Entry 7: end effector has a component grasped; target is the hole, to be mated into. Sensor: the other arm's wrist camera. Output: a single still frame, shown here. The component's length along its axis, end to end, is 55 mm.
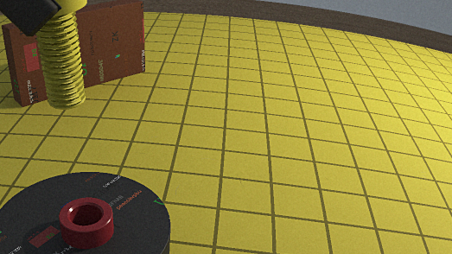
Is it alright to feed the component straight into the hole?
Not yet. Tilt the component's top 6.9° farther from the camera, pivoting on its leading end. Move the component 2.2 mm right and 5.6 mm farther from the camera. Then guide it straight in.
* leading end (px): (66, 99)
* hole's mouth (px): (85, 213)
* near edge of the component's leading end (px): (68, 109)
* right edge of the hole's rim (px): (101, 211)
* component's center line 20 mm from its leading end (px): (60, 57)
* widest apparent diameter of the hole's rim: 33 px
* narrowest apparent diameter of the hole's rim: 21 px
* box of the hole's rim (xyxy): [69, 203, 101, 224]
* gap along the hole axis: 65.7 mm
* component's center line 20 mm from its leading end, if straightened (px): (61, 54)
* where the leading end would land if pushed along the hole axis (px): (81, 221)
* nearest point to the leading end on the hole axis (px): (71, 93)
